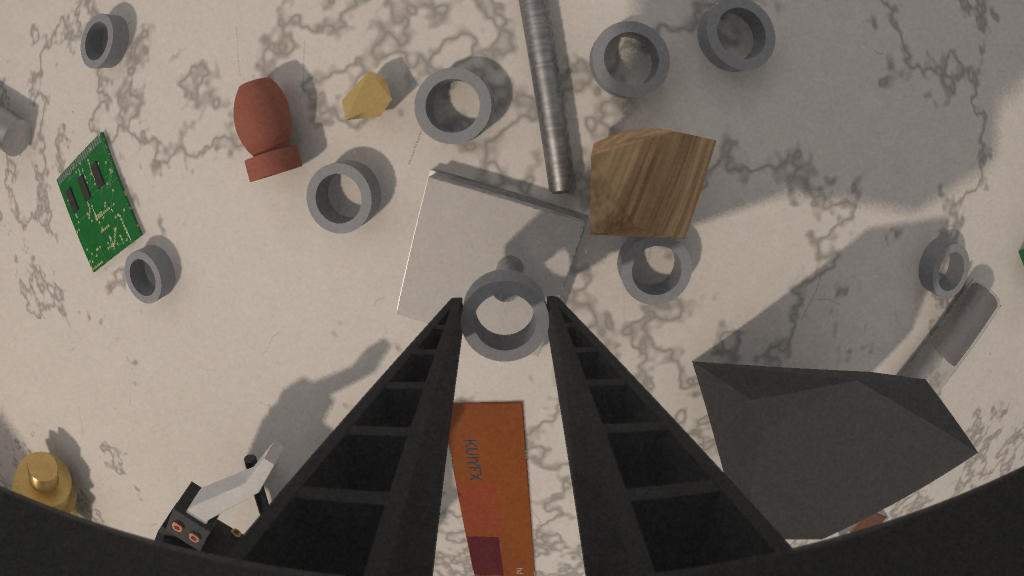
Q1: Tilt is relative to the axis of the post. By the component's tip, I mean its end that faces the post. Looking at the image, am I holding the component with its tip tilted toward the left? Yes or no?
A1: Yes

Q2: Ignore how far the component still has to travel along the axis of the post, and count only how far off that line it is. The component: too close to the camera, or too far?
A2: Too far

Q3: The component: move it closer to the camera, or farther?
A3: Closer

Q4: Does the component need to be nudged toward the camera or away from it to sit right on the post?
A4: Toward it
